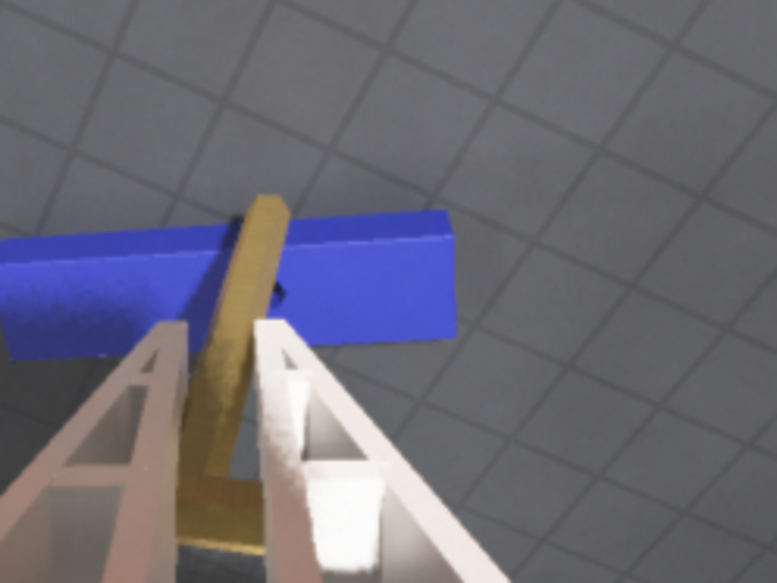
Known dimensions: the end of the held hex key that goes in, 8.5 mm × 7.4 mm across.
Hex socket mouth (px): (265, 294)
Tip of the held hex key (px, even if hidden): (269, 211)
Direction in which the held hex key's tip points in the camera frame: [0.17, -0.42, 0.89]
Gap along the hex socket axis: 6.6 mm
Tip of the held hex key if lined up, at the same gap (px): (264, 312)
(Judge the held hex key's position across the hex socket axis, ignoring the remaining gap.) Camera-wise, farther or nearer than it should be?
Nearer
